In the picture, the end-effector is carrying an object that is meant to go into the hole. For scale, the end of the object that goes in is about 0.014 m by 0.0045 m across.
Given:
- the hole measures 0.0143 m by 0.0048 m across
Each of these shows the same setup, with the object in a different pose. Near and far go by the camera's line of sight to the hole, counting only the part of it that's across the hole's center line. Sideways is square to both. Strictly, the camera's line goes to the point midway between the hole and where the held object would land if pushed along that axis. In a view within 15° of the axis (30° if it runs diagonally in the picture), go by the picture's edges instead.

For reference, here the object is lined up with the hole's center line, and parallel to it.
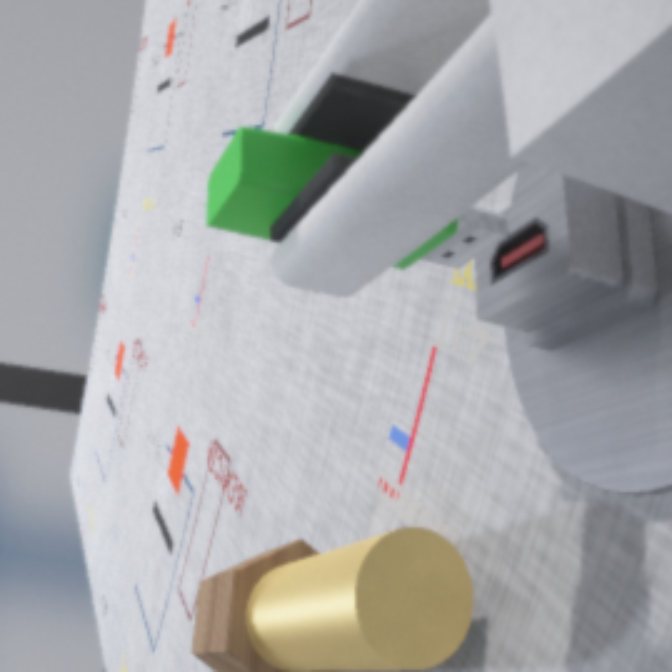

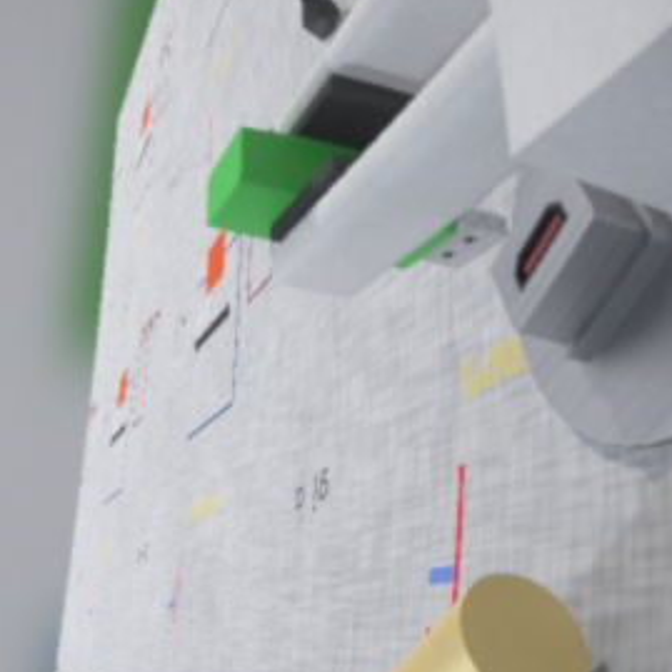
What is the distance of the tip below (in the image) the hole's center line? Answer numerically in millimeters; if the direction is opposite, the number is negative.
2
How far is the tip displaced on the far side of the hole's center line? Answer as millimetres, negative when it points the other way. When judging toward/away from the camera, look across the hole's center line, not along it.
-3

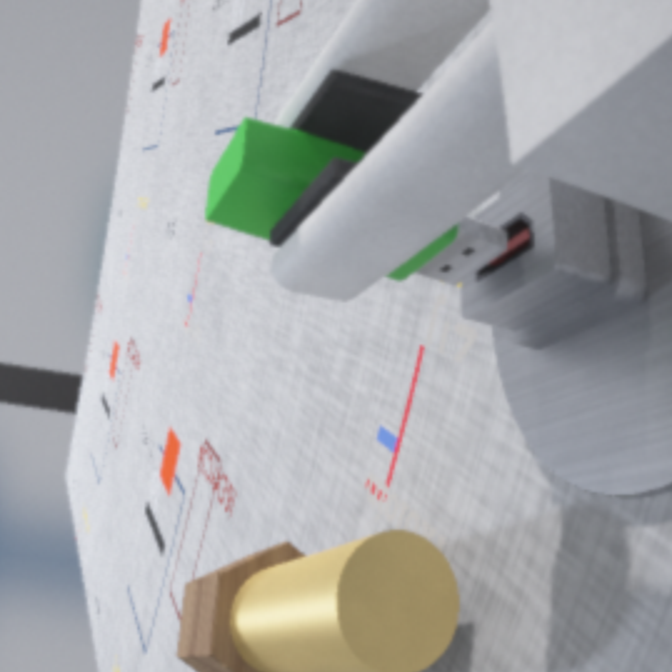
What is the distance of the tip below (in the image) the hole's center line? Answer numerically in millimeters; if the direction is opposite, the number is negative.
2
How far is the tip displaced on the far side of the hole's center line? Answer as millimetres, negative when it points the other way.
2

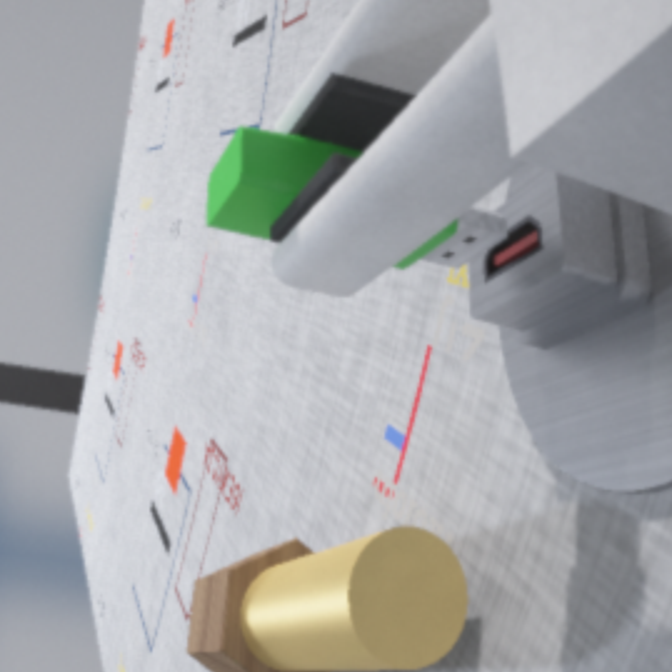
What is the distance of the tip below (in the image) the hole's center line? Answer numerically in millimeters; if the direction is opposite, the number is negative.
0
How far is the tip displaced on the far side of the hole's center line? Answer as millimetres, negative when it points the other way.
0

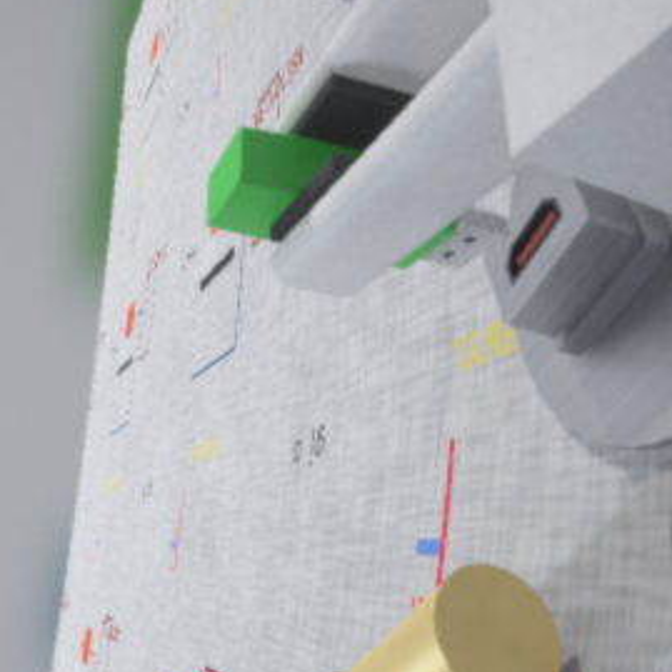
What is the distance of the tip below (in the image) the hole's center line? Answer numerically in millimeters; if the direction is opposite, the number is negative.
2
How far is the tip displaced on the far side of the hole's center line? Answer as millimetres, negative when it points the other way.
-2

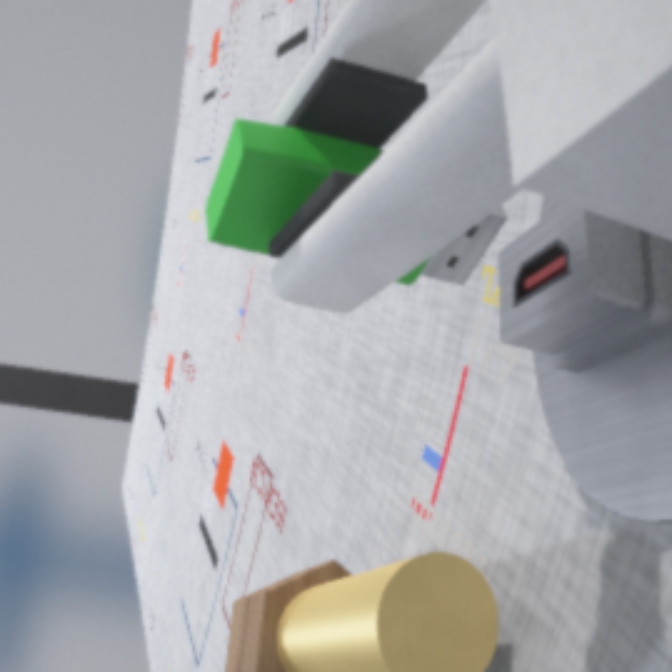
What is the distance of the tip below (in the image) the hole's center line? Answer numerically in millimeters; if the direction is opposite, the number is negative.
-2
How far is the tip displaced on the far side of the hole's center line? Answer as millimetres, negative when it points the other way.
3

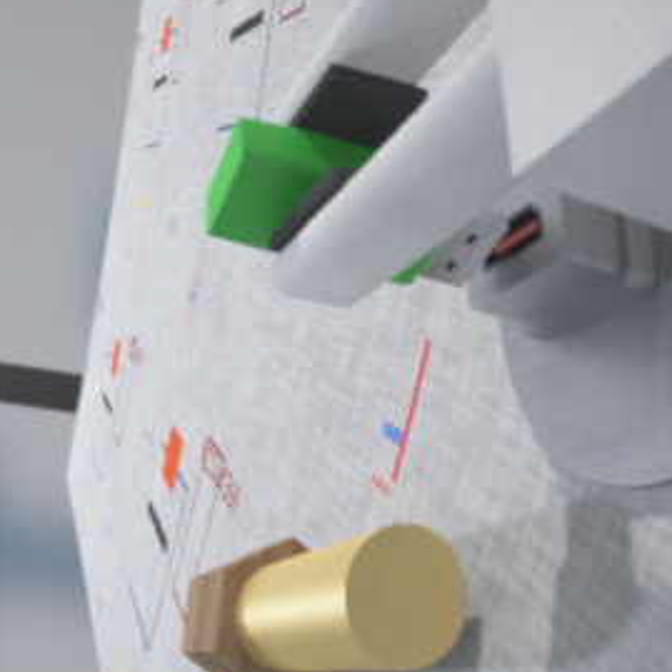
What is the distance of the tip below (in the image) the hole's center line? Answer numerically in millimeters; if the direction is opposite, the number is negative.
3
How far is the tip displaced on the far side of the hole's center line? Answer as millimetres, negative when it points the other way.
2

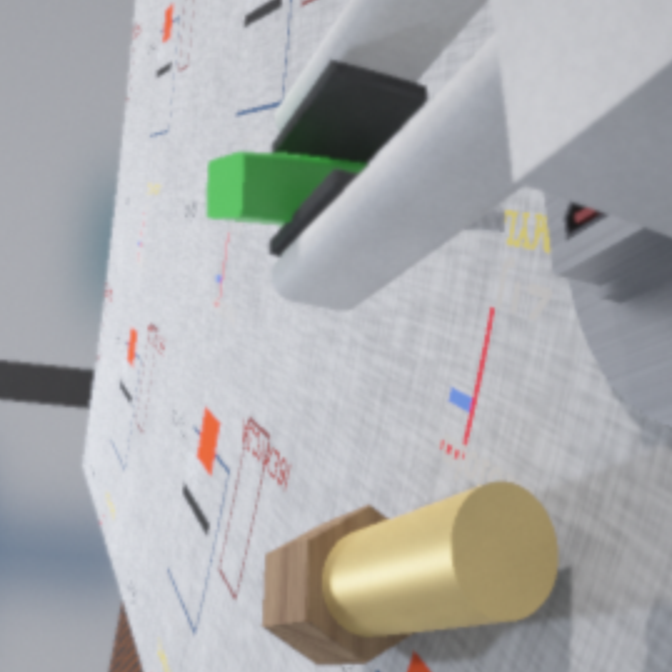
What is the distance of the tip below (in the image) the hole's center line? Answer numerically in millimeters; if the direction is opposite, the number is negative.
6
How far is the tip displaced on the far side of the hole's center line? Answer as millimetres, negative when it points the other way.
1
